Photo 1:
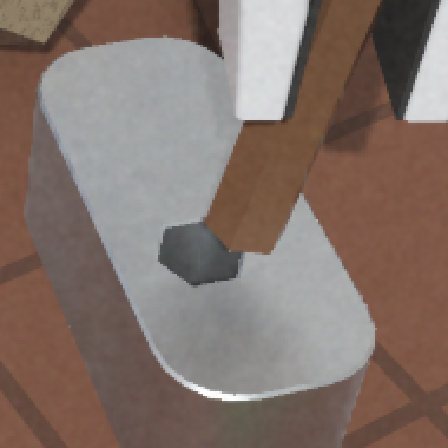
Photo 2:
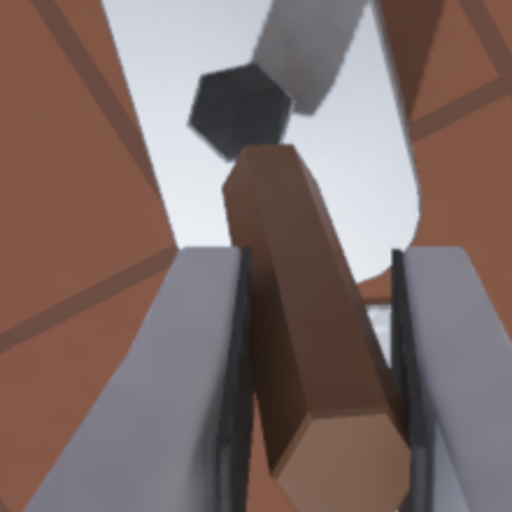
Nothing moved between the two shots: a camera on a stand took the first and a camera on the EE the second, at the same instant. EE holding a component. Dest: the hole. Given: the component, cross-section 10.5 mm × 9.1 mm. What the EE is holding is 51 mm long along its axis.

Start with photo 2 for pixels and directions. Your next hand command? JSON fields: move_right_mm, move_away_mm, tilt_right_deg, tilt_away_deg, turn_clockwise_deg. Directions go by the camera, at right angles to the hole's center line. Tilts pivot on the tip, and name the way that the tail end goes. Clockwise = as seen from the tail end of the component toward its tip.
{"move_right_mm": -4.1, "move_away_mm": -4.0, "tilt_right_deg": -8, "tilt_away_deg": 4, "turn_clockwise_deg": -14}

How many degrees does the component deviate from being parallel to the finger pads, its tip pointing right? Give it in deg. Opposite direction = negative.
-8

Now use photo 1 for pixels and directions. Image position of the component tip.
(243, 229)

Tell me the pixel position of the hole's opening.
(200, 250)

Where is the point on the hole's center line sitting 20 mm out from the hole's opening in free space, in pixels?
(224, 141)

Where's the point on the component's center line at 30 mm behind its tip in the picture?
(320, 42)

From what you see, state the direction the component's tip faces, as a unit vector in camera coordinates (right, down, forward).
[-0.19, 0.70, 0.69]

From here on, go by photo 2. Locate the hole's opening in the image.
(240, 113)

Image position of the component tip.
(269, 183)

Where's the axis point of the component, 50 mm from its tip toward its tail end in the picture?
(346, 460)

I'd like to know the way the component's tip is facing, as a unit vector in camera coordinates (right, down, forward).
[-0.12, -0.21, 0.97]

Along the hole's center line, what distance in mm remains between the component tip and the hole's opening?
9 mm

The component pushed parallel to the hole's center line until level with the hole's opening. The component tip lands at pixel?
(272, 149)

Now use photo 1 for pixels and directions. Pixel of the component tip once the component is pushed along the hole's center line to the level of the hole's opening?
(232, 276)
